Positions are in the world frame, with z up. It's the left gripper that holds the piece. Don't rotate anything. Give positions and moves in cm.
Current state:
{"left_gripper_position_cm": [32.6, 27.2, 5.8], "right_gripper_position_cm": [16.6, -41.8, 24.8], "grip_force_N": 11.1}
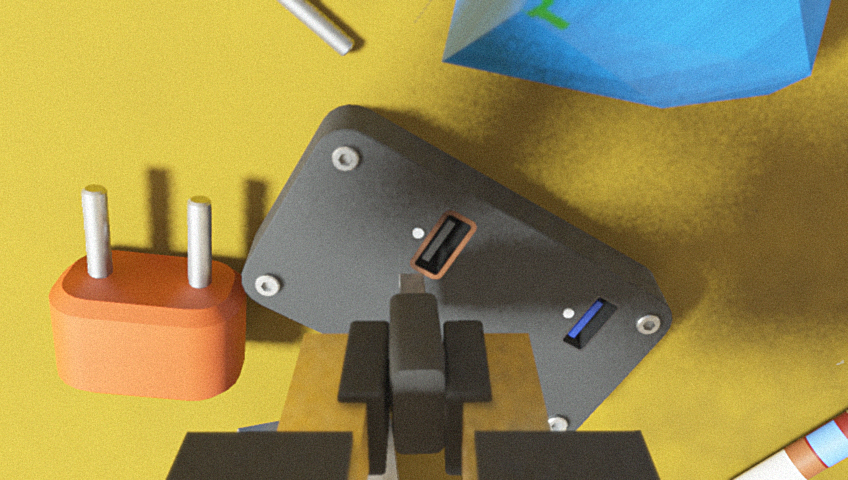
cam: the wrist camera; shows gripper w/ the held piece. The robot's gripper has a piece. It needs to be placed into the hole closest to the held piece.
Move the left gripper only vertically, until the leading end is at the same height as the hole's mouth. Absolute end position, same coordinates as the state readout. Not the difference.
[32.6, 27.2, 5.0]

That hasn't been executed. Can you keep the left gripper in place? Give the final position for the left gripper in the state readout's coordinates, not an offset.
[32.6, 27.2, 5.8]
